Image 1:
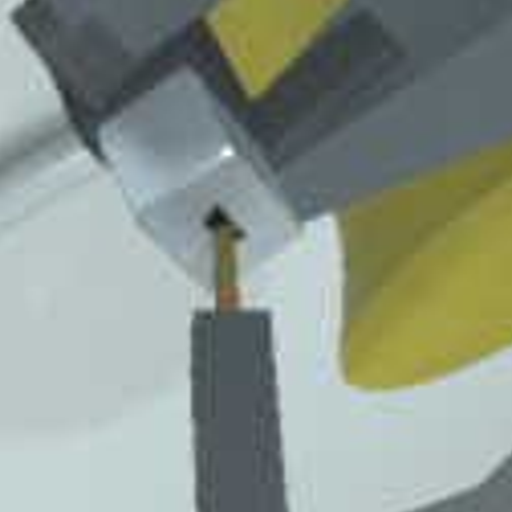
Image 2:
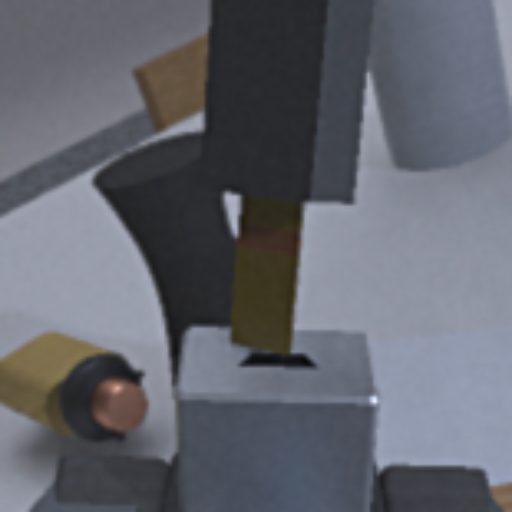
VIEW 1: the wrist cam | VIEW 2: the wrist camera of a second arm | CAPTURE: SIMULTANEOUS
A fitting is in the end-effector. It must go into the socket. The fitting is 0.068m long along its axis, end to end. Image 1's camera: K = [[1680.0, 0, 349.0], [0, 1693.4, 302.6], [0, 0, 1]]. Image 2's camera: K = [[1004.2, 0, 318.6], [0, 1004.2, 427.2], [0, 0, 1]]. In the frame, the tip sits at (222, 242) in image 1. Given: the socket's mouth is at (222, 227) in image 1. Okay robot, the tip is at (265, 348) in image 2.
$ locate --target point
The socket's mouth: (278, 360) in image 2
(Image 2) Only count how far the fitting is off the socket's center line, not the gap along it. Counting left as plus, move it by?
-1.0 mm
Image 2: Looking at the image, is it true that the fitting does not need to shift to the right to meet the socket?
No
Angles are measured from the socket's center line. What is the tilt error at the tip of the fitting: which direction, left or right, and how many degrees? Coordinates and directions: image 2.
Left, 3°
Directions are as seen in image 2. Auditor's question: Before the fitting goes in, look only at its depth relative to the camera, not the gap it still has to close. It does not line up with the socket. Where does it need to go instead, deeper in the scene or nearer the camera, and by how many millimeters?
Nearer the camera, 0.8 mm
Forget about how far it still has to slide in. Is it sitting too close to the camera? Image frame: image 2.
No
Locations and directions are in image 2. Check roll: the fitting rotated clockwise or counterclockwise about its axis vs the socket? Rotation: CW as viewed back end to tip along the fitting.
Clockwise
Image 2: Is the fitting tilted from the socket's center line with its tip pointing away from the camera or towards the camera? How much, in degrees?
Towards, 17°
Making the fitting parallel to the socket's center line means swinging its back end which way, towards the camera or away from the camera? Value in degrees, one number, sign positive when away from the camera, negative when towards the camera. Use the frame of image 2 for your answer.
-17
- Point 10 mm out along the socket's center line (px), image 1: (260, 303)
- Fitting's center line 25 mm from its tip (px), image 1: (238, 477)
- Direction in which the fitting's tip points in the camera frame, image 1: [-0.10, -0.79, 0.61]
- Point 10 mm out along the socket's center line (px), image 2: (281, 235)
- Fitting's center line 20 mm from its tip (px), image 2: (287, 71)
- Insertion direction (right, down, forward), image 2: [-0.05, 0.84, 0.54]
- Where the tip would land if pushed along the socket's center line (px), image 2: (265, 354)
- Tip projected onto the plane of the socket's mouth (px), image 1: (221, 238)
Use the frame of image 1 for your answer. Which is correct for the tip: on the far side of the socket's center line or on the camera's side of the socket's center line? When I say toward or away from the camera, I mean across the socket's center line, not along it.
Far side
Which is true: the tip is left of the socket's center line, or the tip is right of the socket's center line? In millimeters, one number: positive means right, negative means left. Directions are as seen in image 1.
-0.6
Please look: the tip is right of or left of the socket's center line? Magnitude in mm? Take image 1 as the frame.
Left, 0.6 mm
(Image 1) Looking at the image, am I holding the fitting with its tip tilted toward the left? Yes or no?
No
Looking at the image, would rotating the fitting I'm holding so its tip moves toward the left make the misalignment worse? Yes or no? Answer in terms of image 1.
No
